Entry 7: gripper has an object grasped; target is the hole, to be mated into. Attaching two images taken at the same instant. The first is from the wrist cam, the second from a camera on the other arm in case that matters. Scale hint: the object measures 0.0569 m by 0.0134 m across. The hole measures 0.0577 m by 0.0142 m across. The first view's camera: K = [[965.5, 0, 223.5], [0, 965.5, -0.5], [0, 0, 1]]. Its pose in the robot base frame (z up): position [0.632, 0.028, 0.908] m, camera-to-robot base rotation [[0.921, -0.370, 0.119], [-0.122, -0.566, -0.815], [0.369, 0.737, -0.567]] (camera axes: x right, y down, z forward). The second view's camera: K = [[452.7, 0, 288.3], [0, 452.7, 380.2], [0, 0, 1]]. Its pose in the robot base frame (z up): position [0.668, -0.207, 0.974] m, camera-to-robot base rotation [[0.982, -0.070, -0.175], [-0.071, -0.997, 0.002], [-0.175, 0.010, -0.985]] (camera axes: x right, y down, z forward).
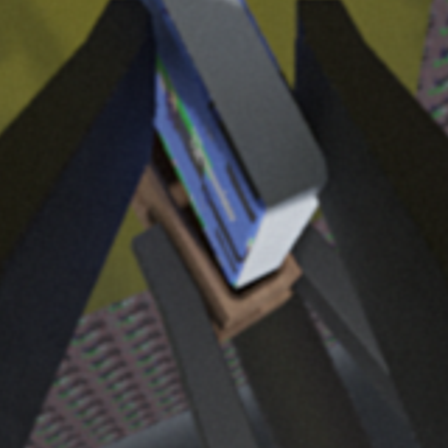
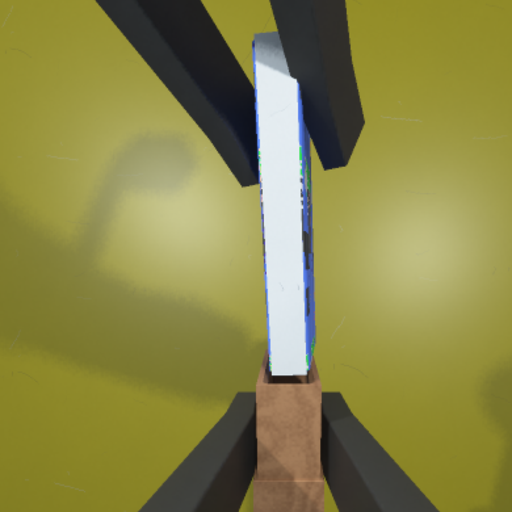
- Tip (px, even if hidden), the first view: (207, 172)
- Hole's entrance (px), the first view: (198, 183)
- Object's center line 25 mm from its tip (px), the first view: (209, 148)
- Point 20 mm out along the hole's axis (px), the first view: (202, 163)
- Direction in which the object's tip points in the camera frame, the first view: [-0.04, 0.39, 0.92]
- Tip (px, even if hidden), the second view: (296, 357)
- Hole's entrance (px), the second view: (288, 364)
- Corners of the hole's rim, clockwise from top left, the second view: (273, 350), (304, 350), (310, 383), (267, 383)
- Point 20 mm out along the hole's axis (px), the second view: (288, 312)
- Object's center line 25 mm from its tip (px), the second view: (293, 292)
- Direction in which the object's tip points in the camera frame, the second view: [0.04, 0.97, 0.25]
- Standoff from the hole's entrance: 2.6 mm
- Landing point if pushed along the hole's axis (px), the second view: (296, 363)
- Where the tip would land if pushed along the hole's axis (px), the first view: (206, 175)
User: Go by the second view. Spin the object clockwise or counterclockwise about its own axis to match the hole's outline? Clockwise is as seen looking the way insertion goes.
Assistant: Counterclockwise
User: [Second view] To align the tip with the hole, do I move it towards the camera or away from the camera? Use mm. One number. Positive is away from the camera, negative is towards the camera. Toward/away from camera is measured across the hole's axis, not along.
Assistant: -0.9
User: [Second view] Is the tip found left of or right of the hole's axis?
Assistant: Right
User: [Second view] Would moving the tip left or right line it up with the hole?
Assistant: Left
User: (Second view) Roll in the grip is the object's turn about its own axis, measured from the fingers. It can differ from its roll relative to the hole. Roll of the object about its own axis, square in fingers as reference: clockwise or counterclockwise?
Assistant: Counterclockwise
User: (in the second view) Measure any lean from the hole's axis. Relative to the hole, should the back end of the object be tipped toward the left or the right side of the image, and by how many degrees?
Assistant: Toward the right side, 2 degrees
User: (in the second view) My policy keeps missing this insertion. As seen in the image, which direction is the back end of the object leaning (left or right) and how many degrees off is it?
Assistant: Left, 2 degrees
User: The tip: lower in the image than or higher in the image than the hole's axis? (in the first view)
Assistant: Higher
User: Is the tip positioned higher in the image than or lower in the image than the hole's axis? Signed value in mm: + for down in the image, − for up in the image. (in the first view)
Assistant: -2.2
